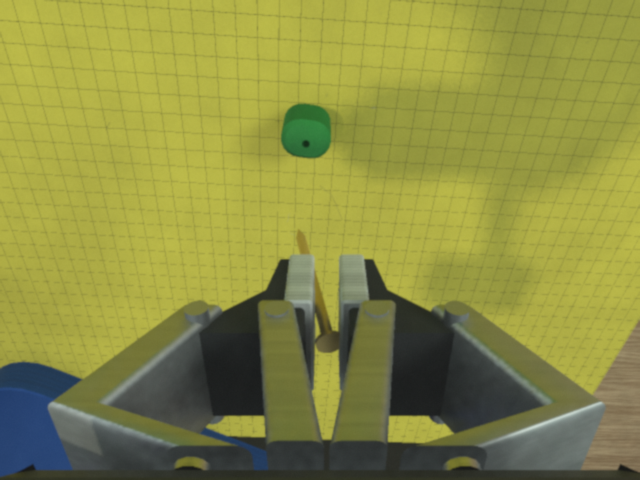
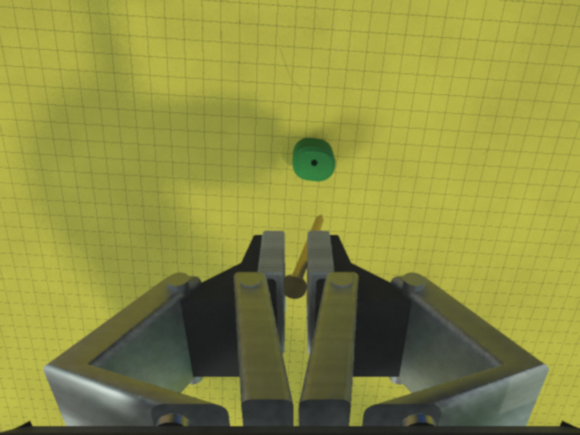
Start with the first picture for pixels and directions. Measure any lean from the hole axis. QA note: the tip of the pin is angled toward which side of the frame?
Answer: Left
